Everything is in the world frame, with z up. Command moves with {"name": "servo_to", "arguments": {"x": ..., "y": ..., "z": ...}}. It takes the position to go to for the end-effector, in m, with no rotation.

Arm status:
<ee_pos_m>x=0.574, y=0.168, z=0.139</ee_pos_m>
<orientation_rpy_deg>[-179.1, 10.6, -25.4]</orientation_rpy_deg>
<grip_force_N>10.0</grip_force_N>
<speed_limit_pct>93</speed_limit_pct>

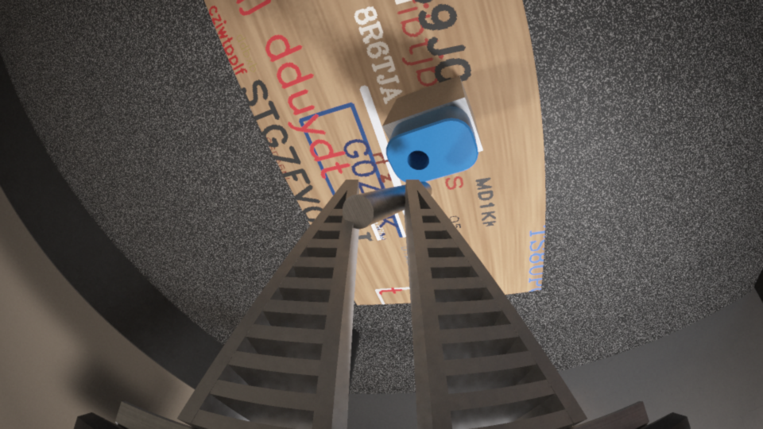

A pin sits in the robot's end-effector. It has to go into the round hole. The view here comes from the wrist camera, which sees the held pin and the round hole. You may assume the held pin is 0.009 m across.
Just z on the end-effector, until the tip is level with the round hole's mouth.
{"name": "servo_to", "arguments": {"x": 0.574, "y": 0.168, "z": 0.116}}
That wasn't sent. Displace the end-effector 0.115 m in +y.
{"name": "servo_to", "arguments": {"x": 0.574, "y": 0.283, "z": 0.139}}
